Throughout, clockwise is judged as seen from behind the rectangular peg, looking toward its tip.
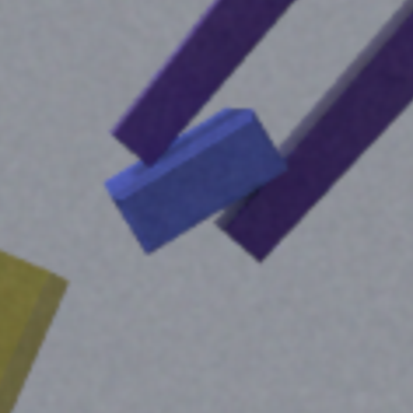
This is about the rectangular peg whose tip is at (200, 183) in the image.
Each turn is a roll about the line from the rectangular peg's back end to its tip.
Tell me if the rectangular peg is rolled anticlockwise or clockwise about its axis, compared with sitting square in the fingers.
anticlockwise
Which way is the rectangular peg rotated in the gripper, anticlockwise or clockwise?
anticlockwise
